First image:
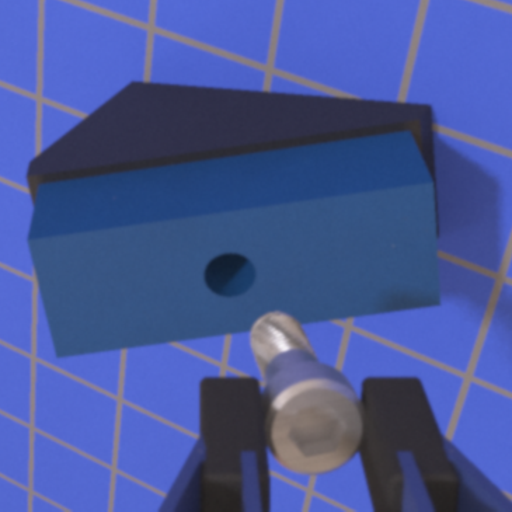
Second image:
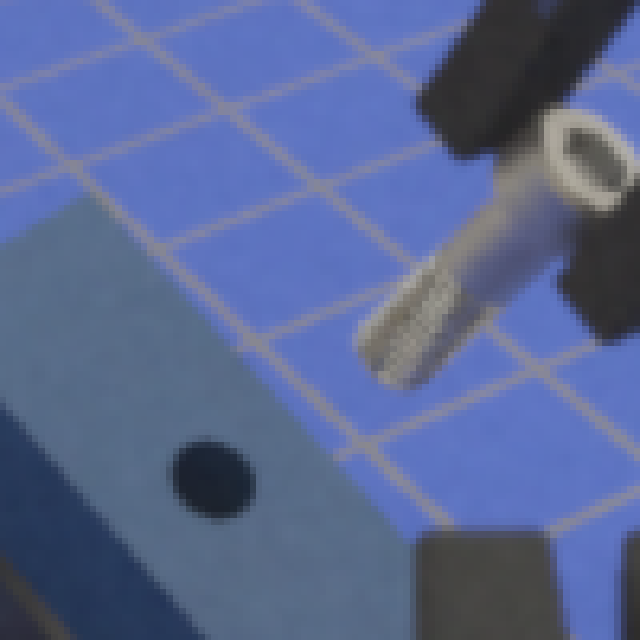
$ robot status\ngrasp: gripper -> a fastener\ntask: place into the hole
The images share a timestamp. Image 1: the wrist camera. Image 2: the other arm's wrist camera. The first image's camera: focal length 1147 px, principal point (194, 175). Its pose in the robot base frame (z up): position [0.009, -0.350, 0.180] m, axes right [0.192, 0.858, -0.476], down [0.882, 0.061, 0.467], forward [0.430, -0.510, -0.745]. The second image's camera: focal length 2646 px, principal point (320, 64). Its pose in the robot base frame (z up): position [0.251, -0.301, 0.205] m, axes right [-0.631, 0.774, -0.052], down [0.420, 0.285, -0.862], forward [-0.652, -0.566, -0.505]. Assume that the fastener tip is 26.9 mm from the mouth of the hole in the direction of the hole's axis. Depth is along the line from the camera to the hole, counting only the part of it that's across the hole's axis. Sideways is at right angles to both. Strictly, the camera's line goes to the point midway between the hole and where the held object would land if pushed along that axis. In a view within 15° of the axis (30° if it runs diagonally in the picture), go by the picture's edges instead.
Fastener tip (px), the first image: (276, 336)
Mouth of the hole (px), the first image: (229, 275)
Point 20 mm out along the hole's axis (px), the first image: (236, 345)
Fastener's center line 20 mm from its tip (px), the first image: (300, 393)
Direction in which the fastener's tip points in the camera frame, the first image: [-0.09, -0.22, 0.97]
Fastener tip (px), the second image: (389, 357)
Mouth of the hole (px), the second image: (213, 479)
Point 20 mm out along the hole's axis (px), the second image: (278, 375)
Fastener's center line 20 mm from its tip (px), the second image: (519, 232)
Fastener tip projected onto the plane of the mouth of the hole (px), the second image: (294, 497)
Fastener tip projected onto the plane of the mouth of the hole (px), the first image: (262, 242)
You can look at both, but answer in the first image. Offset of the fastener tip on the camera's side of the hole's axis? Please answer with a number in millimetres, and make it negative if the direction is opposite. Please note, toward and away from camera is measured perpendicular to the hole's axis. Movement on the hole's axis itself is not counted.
+5.7
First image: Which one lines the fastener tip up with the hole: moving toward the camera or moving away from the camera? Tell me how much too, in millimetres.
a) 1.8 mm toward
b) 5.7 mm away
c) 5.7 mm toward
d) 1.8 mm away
b
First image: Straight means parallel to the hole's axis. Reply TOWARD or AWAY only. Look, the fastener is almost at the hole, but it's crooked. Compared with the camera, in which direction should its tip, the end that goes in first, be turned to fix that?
TOWARD
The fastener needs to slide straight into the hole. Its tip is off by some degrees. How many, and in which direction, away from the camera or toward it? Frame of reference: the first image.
14 degrees, away from the camera.
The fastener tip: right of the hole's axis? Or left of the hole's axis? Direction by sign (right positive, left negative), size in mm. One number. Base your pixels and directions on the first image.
+6.0
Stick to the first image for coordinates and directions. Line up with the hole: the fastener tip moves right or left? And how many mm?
6.0 mm left
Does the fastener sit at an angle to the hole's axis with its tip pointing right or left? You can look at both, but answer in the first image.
Left
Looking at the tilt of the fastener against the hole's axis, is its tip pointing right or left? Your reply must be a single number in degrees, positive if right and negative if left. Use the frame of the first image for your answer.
-5
